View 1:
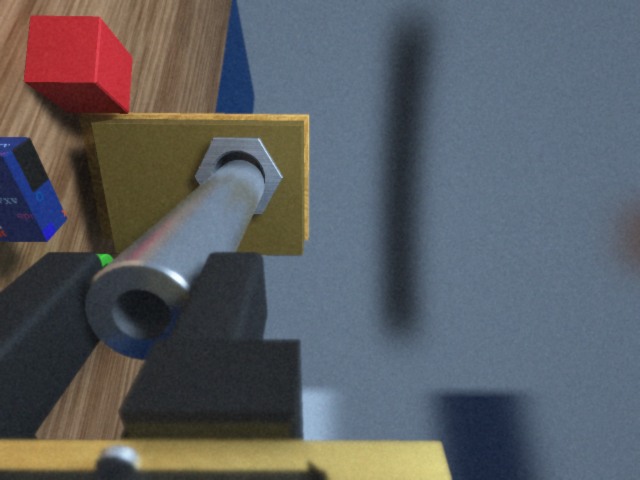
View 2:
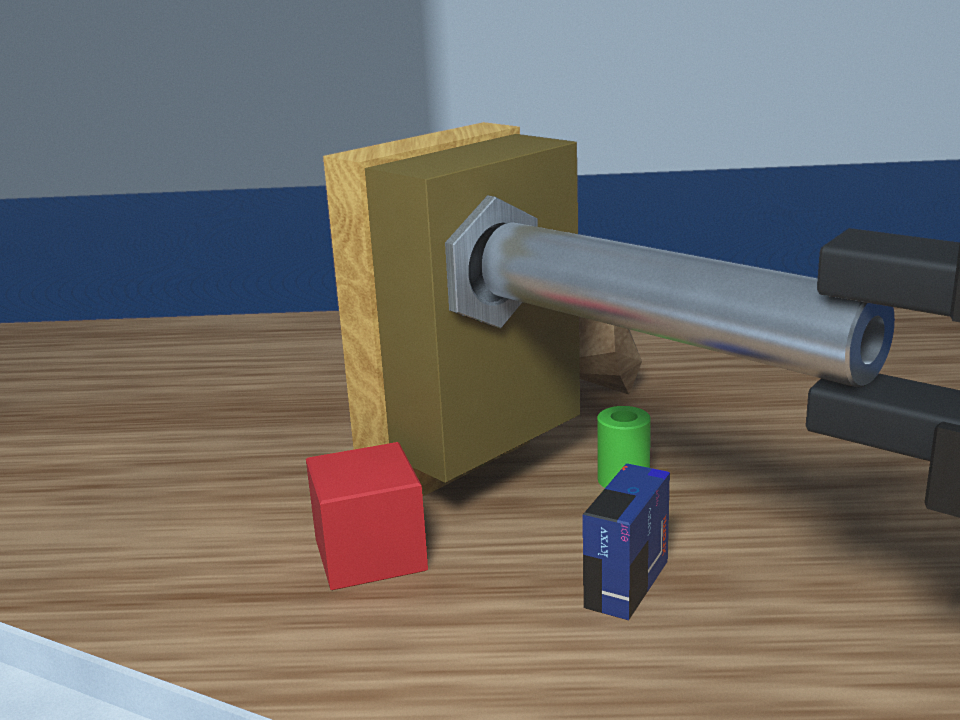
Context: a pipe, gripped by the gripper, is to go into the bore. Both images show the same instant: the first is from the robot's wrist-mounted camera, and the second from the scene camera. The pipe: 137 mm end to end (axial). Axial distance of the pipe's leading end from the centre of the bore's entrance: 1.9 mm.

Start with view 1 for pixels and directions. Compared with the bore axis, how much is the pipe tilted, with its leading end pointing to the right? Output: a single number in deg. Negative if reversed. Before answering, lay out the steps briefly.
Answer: Leading end at [240, 184]
50 mm back along its center line: [221, 209]
If it were straight, that would be at [219, 209]
The difference has a component of 2.3 px to the right
At about 2.28 px/mm, that's 2.3 / 2.28 = 1.0 mm
Its rear end leans asin(1.0 / 50) = 1° that way, so its leading end points to the left
Answer: -1
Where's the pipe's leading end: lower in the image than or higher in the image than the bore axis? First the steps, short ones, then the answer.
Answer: Leading end at [240, 184], bore at [238, 177]
Gap along the axis ≈ 1.9 mm
Pushed straight in, it lands at [240, 183]
Its miss has a component of 5.7 px toward the bottom of the picture
Scale that way ≈ 1.77 px/mm
Offset = 5.7 / 1.77 = 3.2 mm
Answer: lower
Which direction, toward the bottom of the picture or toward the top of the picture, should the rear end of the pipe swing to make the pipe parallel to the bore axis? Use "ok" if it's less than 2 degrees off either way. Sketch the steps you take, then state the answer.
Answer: Leading end at [240, 184]
50 mm back along its center line: [221, 209]
If it were straight, that would be at [219, 209]
The difference has a component of 0.5 px toward the top of the picture
At about 2.2 px/mm, that's 0.5 / 2.2 = 0.2 mm
Its rear end leans asin(0.2 / 50) = 0° that way
Answer: ok
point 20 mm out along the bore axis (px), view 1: [230, 185]
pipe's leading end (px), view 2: [508, 259]
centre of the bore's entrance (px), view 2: [498, 264]
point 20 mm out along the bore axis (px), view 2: [539, 274]
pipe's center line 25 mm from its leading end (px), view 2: [560, 271]
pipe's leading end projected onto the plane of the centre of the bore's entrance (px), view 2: [504, 259]
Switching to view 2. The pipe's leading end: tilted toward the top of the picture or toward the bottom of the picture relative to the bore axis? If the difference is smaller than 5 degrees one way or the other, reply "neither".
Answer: neither
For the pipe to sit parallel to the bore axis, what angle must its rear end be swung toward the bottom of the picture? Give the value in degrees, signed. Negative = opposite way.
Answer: +1
